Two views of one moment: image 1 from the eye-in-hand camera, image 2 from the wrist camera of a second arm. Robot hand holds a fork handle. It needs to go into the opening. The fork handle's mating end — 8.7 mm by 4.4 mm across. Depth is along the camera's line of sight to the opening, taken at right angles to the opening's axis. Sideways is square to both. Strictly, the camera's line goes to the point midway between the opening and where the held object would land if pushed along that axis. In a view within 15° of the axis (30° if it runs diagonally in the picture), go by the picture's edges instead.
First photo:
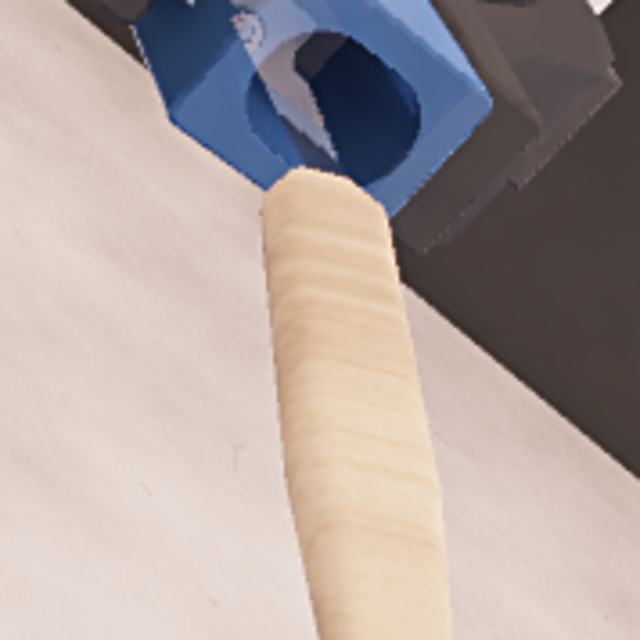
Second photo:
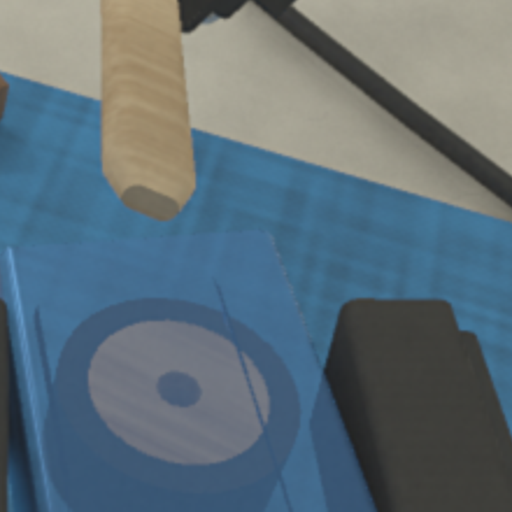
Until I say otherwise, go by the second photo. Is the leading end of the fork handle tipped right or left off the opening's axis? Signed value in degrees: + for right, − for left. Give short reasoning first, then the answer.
Leading end at (150, 203)
30 mm back along its center line: (140, 26)
If it were straight, that would be at (92, 6)
The difference has a component of 41.7 px right
At about 9.86 px/mm, that's 41.7 / 9.86 = 4.2 mm
Its rear end leans asin(4.2 / 30) = 8° that way, so its leading end points left
So: -8
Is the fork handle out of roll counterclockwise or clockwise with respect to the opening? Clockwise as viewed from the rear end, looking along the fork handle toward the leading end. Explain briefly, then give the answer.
Across its leading end, its midline runs from (123, 191) to (177, 214)
Matched to the opening, that would run from (119, 202) to (181, 204)
So it's rolled about 25° counterclockwise
So: Counterclockwise
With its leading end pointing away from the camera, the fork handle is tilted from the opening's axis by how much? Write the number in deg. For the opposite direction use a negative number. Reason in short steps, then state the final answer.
Leading end at (150, 203)
30 mm back along its center line: (140, 26)
If it were straight, that would be at (92, 6)
The difference has a component of 29.5 px away from the camera
At about 8.0 px/mm, that's 29.5 / 8.0 = 3.7 mm
Its rear end leans asin(3.7 / 30) = 7° that way, so its leading end points toward the camera
So: -7
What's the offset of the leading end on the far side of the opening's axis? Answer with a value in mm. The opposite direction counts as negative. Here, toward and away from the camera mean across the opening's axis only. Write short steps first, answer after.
The second photo: leading end at (150, 203), opening at (127, 311)
The first photo: leading end at (319, 190), opening at (334, 112)
Let g be the gap along the axis, d the offset away from the second photo's camera, and s the offset to the right in the second photo
s ≈ 4.0 mm
In the second photo it looks 8.4 mm out along the axis: 0.75 g - 0.67 d + 0.02 s = 8.4
In the first photo it looks -3.3 mm across the axis (right is positive): -1.0 d - 0.09 s = -3.3
Solving: g = 13.7 mm, d = 2.9 mm
So: 2.9
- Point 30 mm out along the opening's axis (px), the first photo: (452, 334)
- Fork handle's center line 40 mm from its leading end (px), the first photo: (370, 537)
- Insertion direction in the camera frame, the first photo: [-0.21, -0.65, 0.73]
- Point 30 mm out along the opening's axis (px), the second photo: (68, 76)
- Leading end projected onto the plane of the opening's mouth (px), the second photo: (185, 322)
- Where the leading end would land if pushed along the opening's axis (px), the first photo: (273, 96)
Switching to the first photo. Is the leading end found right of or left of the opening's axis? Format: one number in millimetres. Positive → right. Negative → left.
-3.4
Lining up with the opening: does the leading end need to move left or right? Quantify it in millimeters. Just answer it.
Right, 3.4 mm
